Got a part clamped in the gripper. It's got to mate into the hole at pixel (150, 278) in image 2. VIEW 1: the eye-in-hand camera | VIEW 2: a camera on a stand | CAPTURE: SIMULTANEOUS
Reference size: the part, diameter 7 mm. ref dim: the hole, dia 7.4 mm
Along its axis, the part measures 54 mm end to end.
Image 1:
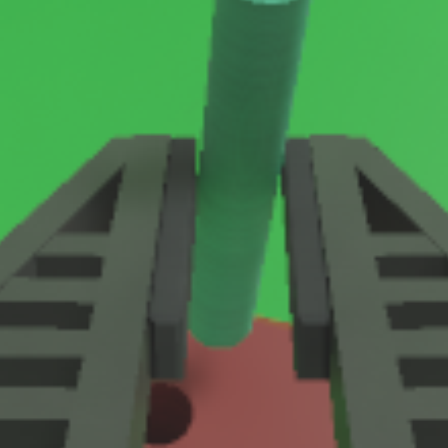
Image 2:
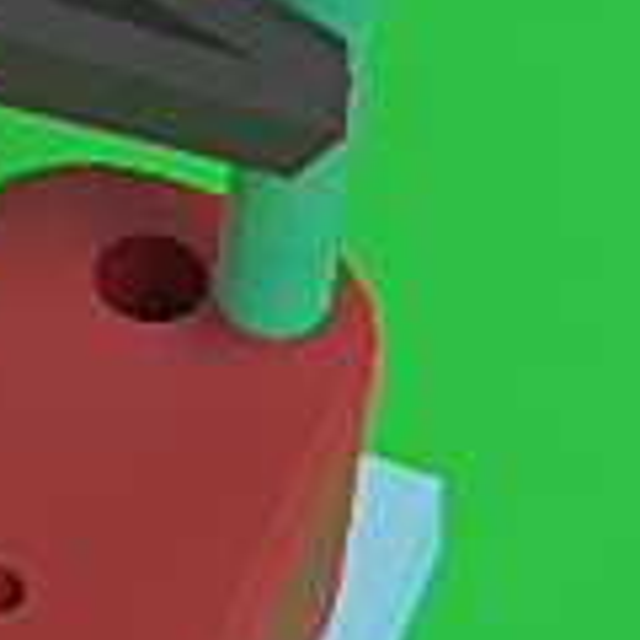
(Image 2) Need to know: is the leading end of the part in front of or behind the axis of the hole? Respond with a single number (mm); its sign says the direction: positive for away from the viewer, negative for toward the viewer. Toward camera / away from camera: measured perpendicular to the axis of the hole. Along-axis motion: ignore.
-6.6
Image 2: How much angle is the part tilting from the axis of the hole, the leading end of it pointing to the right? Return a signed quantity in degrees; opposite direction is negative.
0
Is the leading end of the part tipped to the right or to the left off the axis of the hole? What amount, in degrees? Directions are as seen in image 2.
0 degrees
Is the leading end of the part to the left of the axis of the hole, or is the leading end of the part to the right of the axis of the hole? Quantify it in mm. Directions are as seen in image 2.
right, 7.5 mm
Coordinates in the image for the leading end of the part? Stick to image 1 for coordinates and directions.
(219, 318)
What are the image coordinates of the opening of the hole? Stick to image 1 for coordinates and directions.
(159, 414)
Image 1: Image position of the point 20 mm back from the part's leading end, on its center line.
(233, 217)
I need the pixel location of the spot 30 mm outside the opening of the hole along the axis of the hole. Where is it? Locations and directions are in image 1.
(127, 276)
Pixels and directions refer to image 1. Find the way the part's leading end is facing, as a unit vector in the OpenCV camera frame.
[-0.07, 0.57, 0.82]
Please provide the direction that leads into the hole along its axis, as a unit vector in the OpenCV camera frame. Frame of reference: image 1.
[0.04, 0.58, 0.82]
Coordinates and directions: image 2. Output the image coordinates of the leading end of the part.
(272, 287)
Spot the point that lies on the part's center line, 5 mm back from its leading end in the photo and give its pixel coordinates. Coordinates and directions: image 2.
(279, 239)
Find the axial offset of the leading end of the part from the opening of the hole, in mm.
7.9 mm
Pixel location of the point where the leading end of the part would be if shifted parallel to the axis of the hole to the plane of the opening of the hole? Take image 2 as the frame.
(261, 373)
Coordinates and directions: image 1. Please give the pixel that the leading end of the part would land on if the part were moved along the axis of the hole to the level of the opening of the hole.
(223, 352)
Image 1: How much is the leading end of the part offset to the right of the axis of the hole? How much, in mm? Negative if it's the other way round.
7.9
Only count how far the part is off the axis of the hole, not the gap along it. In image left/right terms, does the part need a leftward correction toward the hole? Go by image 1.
Yes
